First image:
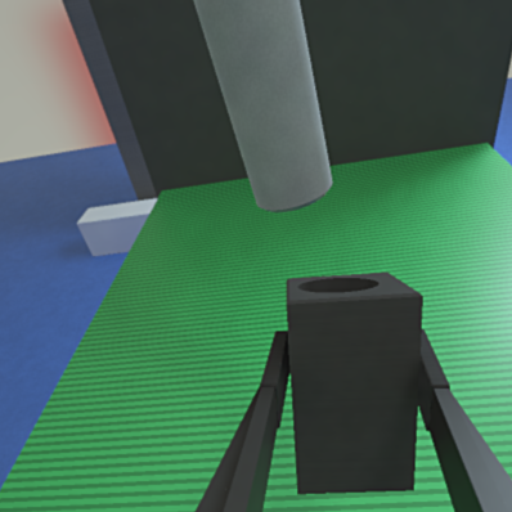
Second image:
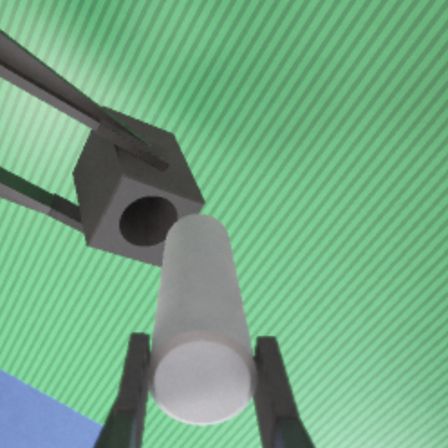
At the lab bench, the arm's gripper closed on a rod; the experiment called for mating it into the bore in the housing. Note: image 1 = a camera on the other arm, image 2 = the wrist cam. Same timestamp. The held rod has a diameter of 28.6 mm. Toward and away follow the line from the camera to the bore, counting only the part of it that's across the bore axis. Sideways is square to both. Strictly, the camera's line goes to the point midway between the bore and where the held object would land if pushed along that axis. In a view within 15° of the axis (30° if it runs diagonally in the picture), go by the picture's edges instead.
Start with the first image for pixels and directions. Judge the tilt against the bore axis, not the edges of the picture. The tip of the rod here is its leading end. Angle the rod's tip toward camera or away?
toward
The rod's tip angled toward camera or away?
away
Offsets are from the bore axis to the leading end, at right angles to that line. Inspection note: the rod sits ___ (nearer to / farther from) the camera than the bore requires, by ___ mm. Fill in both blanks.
Farther from, 10.0 mm
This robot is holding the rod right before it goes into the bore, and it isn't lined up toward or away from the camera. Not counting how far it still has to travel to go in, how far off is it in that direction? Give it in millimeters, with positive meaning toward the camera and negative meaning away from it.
-10.0 mm
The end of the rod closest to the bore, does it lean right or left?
It leans right.
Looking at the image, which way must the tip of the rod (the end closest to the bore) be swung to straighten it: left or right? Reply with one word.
left
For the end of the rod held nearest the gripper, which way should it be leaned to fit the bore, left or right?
right
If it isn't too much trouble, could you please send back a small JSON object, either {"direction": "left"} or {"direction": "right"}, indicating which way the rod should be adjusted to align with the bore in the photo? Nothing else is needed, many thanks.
{"direction": "right"}
